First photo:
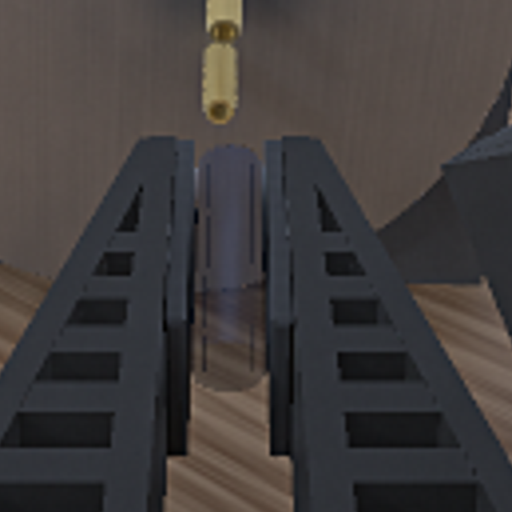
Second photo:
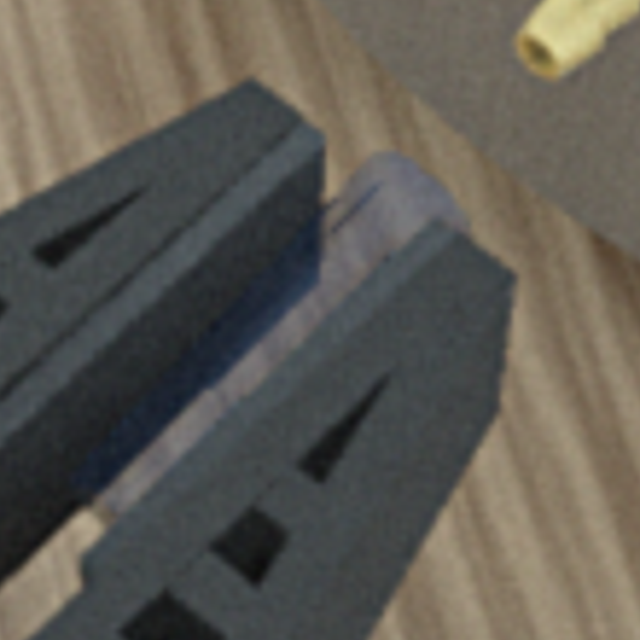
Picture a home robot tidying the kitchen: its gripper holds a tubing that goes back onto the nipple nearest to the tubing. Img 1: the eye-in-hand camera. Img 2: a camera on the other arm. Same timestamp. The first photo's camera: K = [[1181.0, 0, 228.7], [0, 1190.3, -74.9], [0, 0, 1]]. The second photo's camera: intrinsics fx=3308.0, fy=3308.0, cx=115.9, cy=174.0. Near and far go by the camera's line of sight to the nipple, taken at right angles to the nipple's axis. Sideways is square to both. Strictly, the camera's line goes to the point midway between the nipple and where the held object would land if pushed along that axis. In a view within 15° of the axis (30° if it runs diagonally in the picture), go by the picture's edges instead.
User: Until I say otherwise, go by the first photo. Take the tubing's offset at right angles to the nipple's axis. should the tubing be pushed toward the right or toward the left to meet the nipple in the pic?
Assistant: toward the left
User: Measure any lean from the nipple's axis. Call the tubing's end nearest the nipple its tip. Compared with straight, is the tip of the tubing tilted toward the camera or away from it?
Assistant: The tip is tilted 11° toward the camera.
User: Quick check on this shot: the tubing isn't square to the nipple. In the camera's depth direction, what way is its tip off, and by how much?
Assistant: Toward the camera, 11°
